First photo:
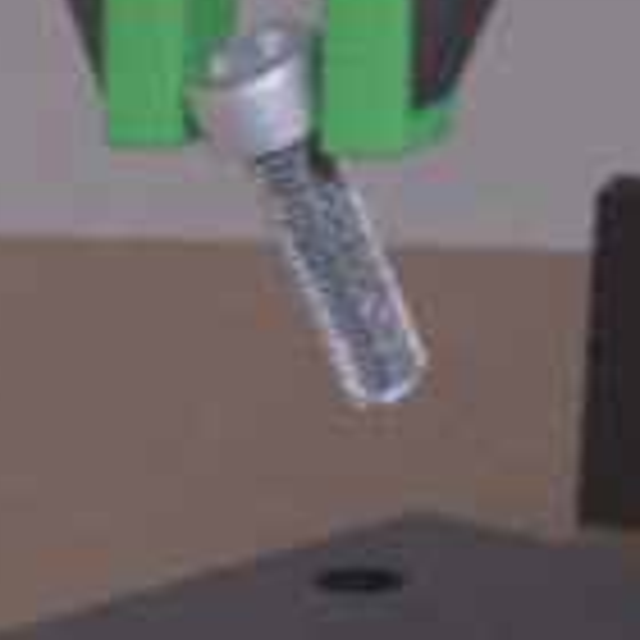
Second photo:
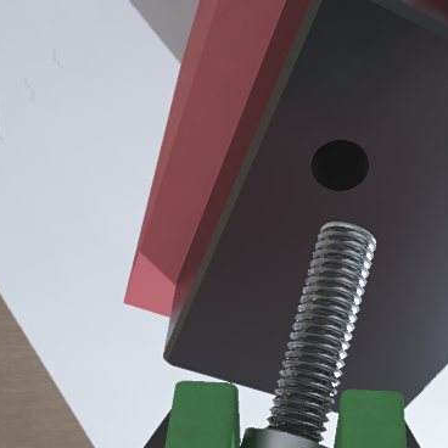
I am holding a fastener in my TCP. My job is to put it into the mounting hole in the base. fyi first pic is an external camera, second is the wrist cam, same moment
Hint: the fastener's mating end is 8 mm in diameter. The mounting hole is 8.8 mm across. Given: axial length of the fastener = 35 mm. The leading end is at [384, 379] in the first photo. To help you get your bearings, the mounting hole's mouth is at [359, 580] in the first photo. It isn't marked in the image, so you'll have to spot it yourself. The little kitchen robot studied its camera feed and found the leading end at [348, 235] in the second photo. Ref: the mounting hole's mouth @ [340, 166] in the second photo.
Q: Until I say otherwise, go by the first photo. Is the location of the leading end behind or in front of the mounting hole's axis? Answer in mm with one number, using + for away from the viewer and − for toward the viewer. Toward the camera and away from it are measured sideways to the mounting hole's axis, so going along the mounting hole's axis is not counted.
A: 2

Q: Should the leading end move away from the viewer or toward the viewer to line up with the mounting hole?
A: toward

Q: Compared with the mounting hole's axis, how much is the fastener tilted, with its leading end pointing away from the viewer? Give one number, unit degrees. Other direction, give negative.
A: 20

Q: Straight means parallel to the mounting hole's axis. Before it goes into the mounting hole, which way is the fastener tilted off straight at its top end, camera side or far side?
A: Camera side

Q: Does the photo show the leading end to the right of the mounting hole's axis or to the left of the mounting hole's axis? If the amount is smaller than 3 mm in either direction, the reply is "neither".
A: neither

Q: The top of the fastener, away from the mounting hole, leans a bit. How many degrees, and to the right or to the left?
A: 21° to the left

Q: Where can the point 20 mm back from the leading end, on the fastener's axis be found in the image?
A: [309, 200]

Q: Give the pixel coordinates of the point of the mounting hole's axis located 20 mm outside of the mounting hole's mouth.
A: [366, 368]

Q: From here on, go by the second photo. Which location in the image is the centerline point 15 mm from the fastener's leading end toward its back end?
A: [320, 340]

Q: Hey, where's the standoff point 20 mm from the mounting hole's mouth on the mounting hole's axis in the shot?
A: [340, 255]

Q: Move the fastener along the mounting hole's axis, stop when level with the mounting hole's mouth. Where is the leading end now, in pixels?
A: [347, 153]

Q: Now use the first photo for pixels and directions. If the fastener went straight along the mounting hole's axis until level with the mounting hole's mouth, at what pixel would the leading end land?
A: [377, 575]
